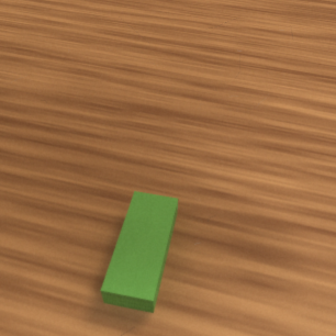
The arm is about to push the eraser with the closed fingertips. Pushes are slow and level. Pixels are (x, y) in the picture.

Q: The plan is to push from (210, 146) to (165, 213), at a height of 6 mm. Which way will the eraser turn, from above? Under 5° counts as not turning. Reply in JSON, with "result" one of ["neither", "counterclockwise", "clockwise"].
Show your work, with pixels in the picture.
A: In the picture, it goes mostly down.
The center of mass is at (143, 247).
The push's line passes through the center of mass.
Pushing down, through the center of mass, slides it with almost no turn.
Answer: {"result": "neither"}
